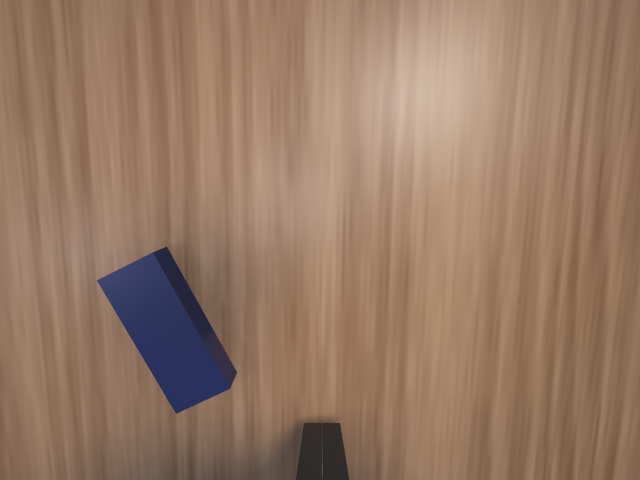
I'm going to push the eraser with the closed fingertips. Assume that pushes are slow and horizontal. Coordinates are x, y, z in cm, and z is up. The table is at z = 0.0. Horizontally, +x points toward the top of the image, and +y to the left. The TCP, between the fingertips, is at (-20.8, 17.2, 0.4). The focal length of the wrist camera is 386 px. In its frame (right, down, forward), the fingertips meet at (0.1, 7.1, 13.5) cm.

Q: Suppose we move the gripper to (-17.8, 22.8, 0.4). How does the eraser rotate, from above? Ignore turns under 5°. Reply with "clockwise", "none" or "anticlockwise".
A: clockwise
